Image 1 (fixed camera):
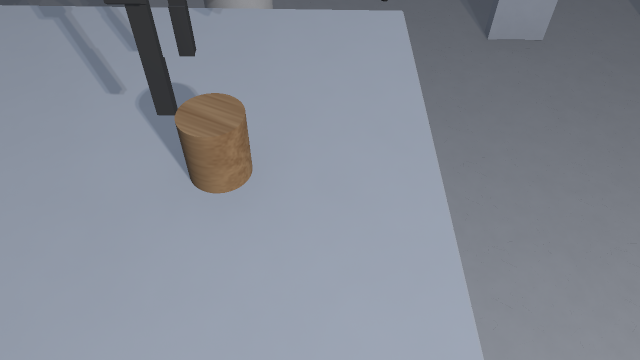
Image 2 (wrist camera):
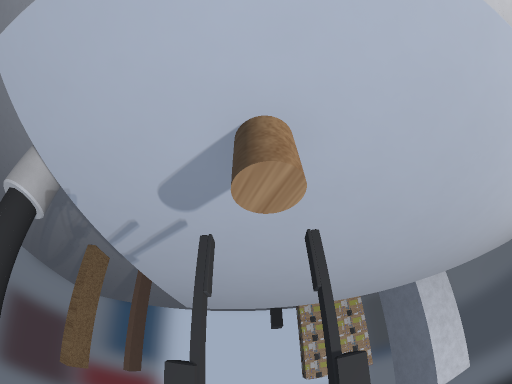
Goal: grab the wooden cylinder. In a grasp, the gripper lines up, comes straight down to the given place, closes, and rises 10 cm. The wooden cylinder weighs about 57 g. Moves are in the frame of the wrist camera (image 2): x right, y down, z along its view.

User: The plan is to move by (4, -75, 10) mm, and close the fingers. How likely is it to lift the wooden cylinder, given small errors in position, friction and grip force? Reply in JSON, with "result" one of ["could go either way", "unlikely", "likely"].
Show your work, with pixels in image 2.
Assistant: Open fingertips: (223, 125) and (307, 121)
Their height above the table: 13 mm
Way in: clear.
The fingers overlap it by 41 mm from their tips.
They only catch its edge, so the first finger pushes it aside.
Answer: {"result": "unlikely"}

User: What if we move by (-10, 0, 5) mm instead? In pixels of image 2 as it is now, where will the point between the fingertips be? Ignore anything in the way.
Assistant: (244, 234)

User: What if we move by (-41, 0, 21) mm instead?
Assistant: (203, 229)

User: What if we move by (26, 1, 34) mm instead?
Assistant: (292, 228)

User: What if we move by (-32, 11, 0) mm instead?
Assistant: (209, 252)
